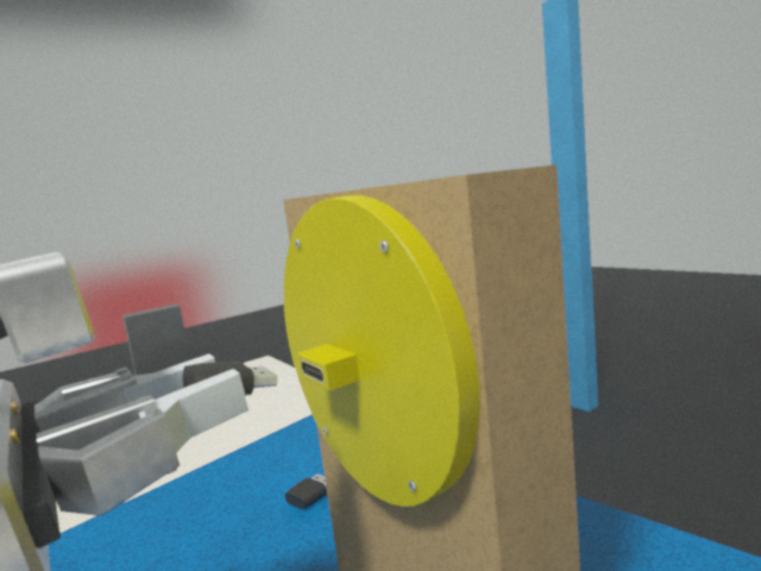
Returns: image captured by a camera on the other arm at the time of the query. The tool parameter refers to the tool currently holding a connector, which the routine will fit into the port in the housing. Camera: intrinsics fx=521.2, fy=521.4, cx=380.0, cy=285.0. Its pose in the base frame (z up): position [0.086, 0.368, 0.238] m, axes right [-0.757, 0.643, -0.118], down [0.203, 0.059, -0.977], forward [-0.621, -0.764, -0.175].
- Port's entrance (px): [312, 371]
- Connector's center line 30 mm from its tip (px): [201, 380]
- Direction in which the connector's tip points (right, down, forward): [0.84, 0.02, 0.54]
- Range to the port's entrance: 24.1 cm
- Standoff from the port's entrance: 15.5 mm
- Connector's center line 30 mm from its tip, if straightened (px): [203, 396]
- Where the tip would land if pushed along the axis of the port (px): [300, 366]

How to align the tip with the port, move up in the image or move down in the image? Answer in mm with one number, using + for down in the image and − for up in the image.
3.9

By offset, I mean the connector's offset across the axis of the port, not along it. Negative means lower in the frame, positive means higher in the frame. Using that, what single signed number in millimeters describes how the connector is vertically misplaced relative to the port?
+3.9 mm

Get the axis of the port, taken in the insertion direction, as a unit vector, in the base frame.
[-1.00, 0.09, 0.00]

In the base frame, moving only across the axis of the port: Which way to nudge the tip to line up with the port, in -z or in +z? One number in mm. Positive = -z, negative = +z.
-0.2

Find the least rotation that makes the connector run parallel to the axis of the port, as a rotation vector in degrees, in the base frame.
[1, 12, 2]

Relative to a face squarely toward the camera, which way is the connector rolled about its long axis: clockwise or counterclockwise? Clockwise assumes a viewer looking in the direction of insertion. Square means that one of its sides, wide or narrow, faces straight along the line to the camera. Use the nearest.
Clockwise

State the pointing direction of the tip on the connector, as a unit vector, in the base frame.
[-0.97, 0.14, -0.22]

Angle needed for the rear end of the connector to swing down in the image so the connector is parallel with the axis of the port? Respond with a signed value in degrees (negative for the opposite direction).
13

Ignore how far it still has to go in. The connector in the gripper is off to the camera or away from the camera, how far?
Away from the camera, 11.7 mm.

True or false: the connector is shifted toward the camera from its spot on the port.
False
